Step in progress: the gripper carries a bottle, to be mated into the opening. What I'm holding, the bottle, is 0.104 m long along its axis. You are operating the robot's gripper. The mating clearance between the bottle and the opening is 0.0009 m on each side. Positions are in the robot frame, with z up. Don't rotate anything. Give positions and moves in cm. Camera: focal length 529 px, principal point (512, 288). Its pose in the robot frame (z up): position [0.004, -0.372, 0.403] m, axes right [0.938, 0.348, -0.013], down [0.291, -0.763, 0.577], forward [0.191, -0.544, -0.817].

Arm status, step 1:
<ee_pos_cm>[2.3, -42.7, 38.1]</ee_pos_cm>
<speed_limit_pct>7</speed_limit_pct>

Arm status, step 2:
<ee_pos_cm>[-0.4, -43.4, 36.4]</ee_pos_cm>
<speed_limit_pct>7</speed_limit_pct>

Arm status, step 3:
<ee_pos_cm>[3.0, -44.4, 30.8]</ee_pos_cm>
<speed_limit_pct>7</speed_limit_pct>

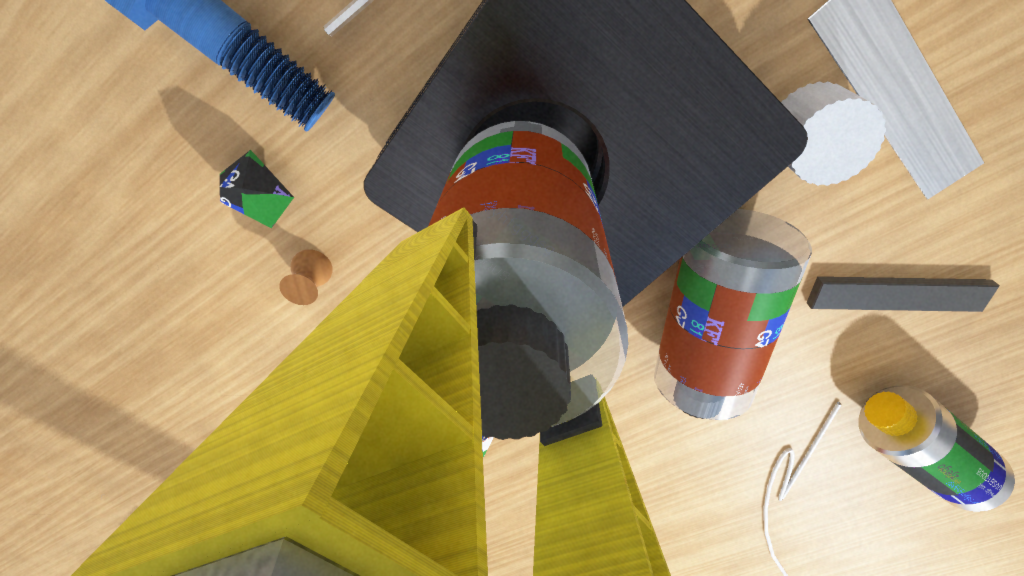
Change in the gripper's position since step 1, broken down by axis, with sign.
[0.7, -1.7, -7.3]
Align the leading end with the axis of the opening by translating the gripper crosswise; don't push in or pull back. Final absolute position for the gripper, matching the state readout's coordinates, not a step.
[3.4, -44.0, 30.8]
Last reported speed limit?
7%
